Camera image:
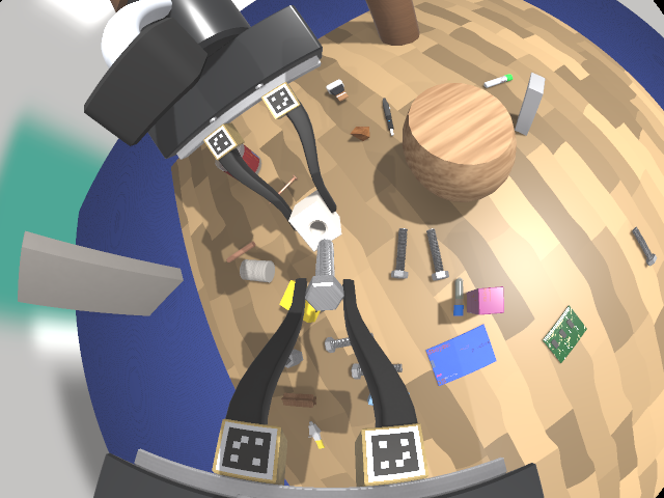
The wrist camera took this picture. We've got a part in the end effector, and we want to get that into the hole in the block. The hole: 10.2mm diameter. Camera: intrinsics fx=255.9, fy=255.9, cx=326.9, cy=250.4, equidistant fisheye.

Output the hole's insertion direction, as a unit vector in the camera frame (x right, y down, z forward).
[0.01, -0.46, 0.89]

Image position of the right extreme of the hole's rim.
(325, 230)

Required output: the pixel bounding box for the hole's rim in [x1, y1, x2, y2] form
[309, 222, 325, 237]

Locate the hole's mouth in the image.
(317, 229)

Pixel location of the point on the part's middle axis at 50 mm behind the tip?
(324, 295)

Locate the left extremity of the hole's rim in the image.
(309, 229)

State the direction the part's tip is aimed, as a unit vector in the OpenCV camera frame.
[0.01, -0.46, 0.89]

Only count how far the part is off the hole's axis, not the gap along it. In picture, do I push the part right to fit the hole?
No

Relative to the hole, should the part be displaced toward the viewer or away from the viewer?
Toward the viewer

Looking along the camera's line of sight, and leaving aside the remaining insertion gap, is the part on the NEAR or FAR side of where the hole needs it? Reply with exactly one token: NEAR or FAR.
FAR

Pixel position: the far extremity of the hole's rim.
(317, 237)

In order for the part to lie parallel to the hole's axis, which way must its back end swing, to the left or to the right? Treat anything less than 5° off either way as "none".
none

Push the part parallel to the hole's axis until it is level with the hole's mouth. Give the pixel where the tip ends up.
(325, 240)

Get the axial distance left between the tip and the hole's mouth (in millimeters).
7.5 mm

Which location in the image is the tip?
(325, 245)
